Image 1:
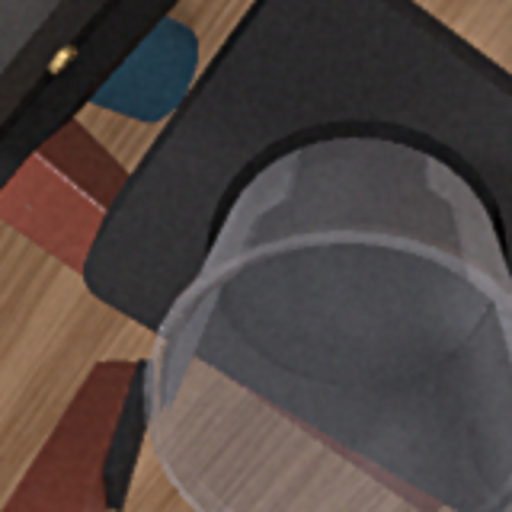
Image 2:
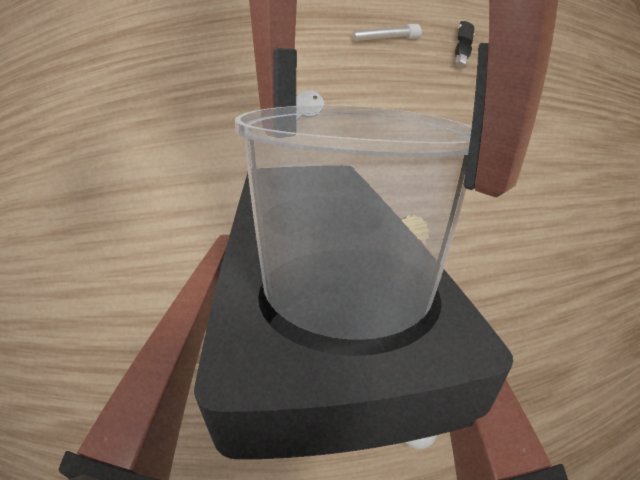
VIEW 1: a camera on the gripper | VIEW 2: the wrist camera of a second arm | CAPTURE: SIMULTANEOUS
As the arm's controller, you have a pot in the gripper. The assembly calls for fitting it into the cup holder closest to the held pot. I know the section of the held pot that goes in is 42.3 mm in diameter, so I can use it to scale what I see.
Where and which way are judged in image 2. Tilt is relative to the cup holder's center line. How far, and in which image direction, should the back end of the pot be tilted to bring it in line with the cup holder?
2° to the left

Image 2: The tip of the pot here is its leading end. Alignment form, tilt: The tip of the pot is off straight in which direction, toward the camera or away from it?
The tip is off straight by 2° away from the camera.

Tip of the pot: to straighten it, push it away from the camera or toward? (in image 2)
Toward
